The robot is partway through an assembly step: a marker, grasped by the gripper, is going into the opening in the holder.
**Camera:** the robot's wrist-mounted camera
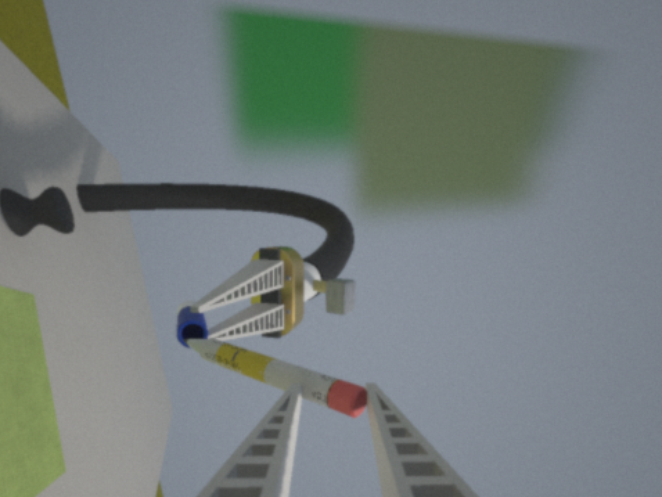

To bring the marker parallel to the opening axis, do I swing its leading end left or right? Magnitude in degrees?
31° right
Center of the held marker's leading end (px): (183, 340)
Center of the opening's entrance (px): (192, 334)
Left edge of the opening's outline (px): (180, 335)
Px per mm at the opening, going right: 1.7
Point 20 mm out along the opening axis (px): (193, 344)
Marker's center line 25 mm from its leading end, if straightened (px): (184, 353)
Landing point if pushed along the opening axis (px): (183, 334)
